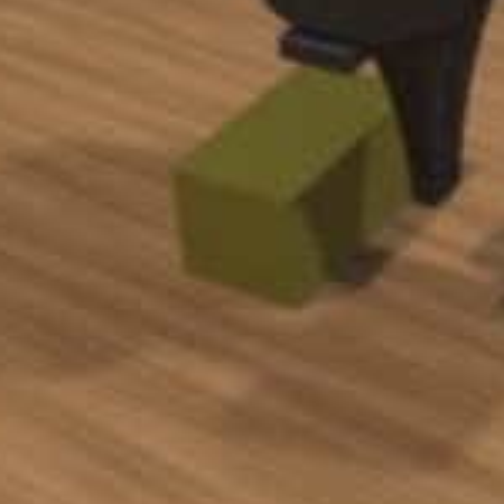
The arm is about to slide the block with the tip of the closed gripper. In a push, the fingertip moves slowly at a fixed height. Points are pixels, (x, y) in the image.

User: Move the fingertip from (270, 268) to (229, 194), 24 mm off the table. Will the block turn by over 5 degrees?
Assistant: Yes
